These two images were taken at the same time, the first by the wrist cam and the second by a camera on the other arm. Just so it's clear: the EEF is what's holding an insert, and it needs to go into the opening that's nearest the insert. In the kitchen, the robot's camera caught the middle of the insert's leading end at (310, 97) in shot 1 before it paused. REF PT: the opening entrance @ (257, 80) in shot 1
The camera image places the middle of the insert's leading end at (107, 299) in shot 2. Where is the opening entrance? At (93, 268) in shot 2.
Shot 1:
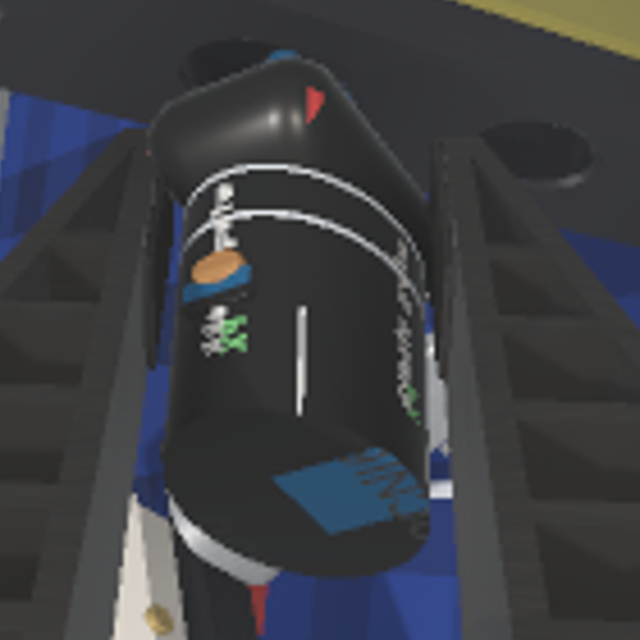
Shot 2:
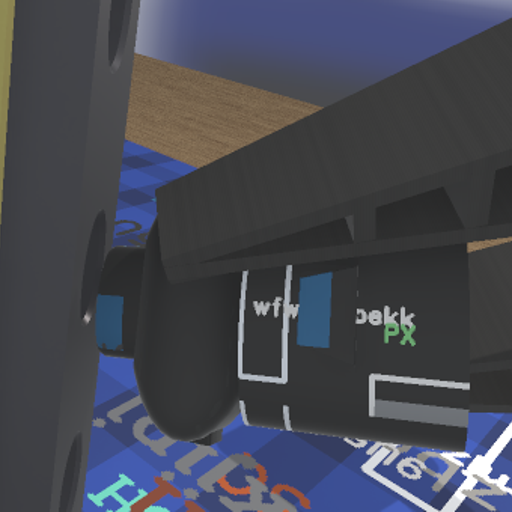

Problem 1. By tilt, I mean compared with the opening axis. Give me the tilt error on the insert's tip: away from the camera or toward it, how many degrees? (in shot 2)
Away from the camera, 10°
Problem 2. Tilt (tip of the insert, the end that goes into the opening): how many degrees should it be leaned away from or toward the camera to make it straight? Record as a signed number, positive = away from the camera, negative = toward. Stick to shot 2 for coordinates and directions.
-10°
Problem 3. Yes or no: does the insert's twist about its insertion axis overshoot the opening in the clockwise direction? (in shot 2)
Yes
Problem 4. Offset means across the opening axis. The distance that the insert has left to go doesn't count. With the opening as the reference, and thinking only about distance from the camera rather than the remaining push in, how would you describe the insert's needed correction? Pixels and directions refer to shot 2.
Closer to the camera
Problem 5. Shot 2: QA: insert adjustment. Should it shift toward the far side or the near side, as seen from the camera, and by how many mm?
Near side, 4.1 mm
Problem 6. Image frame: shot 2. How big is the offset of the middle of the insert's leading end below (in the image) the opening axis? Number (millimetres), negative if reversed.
+4.3
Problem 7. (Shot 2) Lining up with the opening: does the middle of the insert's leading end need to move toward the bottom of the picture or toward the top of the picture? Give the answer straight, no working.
Up
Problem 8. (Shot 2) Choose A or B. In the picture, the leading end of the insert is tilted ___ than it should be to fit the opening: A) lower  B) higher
A
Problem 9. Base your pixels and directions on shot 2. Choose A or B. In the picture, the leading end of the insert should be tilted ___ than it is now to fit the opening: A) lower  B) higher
B
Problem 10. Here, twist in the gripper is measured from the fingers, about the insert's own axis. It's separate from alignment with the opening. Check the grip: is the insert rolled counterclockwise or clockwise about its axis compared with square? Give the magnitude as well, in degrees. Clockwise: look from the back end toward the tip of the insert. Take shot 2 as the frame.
Counterclockwise, 31°
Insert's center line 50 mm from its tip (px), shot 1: (299, 467)
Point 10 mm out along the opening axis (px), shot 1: (273, 143)
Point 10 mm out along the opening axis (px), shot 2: (154, 281)
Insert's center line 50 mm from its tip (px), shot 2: (434, 326)
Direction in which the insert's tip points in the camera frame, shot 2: [-0.96, -0.02, 0.29]
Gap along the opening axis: 2.5 mm
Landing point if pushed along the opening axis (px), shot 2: (93, 296)
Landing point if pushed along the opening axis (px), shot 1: (306, 82)
